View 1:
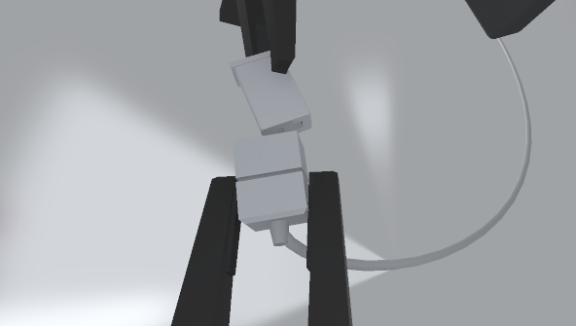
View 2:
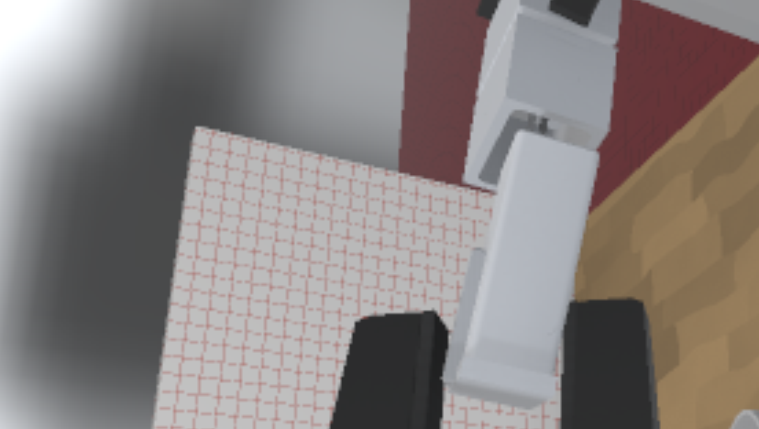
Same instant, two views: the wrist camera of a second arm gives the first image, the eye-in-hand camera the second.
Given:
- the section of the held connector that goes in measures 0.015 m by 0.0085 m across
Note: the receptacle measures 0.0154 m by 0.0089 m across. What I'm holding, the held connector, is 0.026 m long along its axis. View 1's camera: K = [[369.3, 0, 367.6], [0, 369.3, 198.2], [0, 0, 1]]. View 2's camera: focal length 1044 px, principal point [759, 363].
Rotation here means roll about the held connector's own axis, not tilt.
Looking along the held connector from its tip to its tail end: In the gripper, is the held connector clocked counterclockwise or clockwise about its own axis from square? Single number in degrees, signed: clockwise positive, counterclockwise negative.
-22
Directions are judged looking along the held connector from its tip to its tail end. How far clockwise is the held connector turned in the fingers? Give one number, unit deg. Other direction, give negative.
-22
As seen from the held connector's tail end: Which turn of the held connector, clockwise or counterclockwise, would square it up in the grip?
Counterclockwise
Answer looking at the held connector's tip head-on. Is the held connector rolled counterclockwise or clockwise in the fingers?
Counterclockwise
